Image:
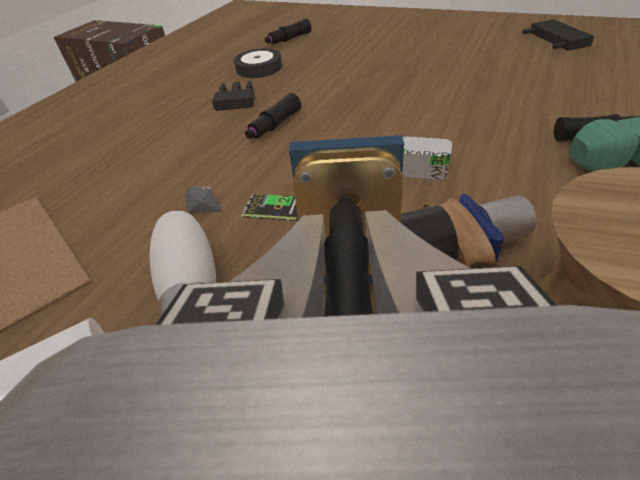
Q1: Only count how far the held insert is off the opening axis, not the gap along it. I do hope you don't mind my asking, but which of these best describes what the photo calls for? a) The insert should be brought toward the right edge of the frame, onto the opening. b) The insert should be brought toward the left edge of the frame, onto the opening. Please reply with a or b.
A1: a

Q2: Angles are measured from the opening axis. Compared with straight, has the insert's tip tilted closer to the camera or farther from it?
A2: Closer to the camera.

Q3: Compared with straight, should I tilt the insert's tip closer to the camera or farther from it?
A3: Farther from the camera.
